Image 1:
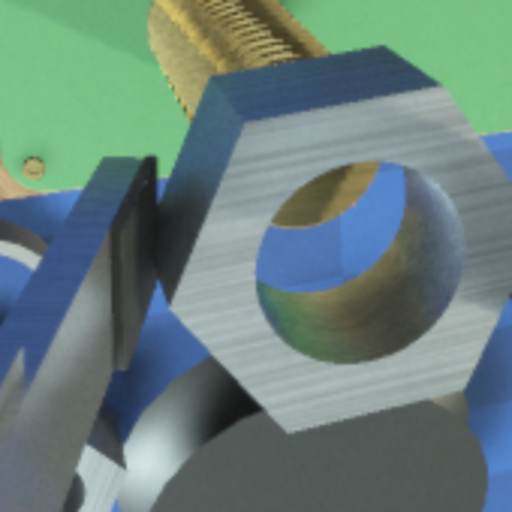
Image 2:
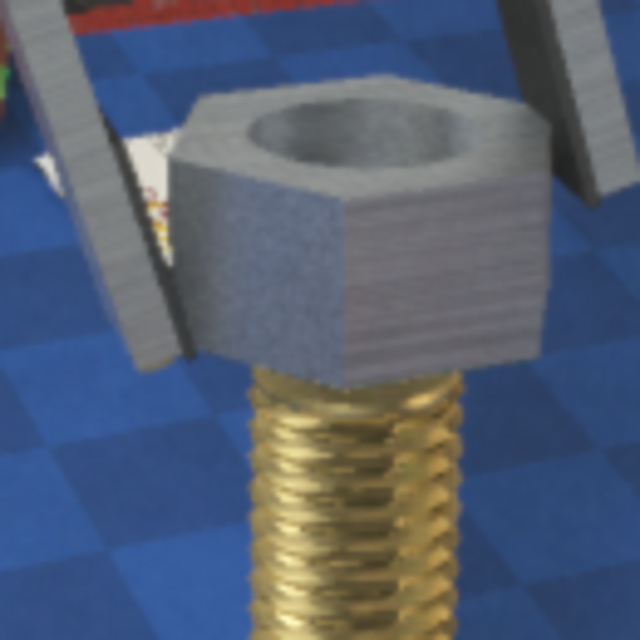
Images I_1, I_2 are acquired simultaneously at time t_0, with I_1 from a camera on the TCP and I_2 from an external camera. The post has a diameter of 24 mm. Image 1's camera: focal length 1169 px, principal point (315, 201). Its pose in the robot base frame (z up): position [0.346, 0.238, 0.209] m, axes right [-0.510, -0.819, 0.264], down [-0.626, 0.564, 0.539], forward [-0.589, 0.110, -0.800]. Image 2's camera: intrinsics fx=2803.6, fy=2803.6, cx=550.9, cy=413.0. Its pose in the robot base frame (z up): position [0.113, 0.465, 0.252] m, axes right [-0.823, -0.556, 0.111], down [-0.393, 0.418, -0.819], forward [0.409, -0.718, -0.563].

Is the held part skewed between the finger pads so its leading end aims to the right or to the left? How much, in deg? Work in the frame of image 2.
left, 16 degrees
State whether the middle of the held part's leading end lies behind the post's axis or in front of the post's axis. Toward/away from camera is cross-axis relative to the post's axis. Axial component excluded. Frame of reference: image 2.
in front
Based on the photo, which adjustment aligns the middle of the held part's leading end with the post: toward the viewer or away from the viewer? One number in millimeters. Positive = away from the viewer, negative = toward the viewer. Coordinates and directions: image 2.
4.2
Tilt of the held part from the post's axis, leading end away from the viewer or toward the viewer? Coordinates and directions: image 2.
toward
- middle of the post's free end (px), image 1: (303, 151)
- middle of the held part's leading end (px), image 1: (314, 204)
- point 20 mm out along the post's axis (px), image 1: (346, 210)
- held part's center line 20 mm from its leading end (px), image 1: (361, 264)
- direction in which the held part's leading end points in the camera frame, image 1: [-0.27, -0.34, 0.90]
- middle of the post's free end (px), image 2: (357, 363)
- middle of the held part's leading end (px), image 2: (365, 314)
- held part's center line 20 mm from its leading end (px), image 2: (366, 136)
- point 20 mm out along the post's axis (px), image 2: (359, 193)
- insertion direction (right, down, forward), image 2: [-0.04, 0.90, 0.43]
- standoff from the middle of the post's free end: 7.7 mm
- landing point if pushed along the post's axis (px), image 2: (364, 379)
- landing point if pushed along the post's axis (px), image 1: (299, 182)
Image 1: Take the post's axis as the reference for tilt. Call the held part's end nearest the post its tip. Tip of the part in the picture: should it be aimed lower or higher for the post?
higher
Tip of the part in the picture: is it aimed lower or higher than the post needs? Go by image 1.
lower
